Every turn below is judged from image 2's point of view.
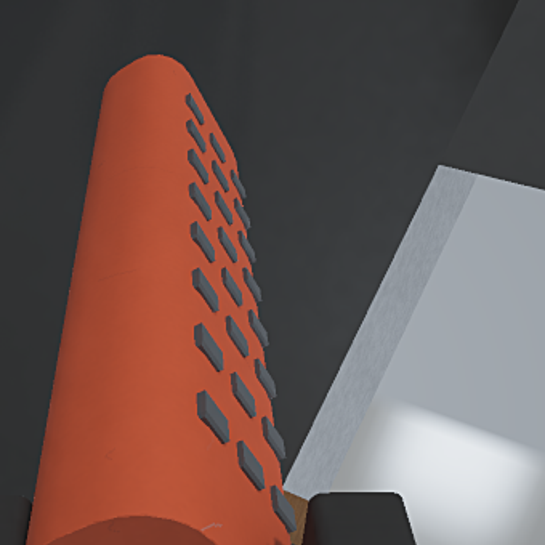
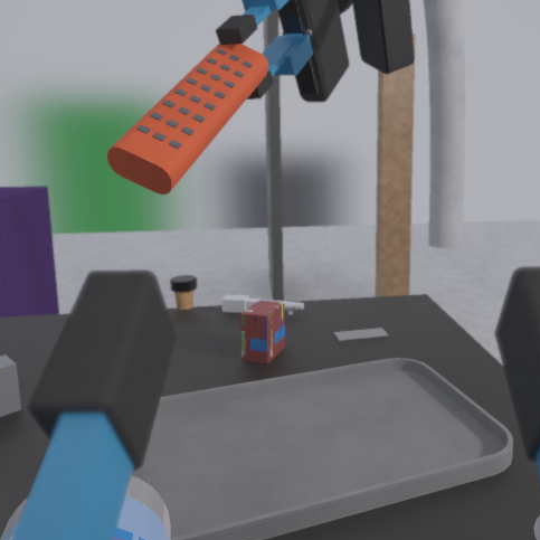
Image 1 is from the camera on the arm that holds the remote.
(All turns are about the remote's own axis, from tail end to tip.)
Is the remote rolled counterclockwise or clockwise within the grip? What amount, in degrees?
Clockwise, 30.4°

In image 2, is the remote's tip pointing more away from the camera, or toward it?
Toward
